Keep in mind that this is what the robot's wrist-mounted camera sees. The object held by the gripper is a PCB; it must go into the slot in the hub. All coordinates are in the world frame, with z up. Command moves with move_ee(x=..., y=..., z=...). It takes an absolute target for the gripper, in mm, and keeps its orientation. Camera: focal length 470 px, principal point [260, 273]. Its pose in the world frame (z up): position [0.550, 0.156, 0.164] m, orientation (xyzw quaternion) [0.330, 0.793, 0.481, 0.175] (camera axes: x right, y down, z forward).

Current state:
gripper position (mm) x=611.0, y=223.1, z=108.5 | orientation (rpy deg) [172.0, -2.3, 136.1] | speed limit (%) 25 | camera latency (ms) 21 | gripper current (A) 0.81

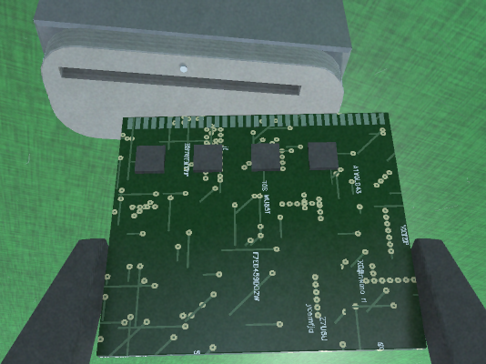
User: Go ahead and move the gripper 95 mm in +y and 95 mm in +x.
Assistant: move_ee(x=706.0, y=318.1, z=108.5)
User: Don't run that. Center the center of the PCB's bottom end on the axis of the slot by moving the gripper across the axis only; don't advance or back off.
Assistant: move_ee(x=631.1, y=214.4, z=108.5)
